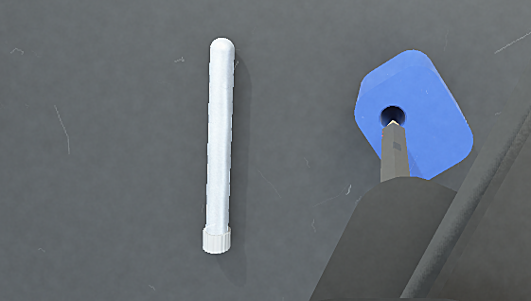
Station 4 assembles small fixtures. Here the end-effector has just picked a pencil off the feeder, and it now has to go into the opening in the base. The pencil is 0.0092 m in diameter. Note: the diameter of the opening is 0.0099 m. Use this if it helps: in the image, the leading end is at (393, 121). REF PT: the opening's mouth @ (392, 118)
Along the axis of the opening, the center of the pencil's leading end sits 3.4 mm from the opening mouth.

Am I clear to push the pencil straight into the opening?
Yes. It's lined up and straight, so guide it straight in.
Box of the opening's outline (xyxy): [380, 106, 405, 131]
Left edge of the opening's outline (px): (380, 119)
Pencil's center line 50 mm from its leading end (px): (394, 168)
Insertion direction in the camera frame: [0.00, -0.25, 0.97]
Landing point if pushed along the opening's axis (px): (393, 118)
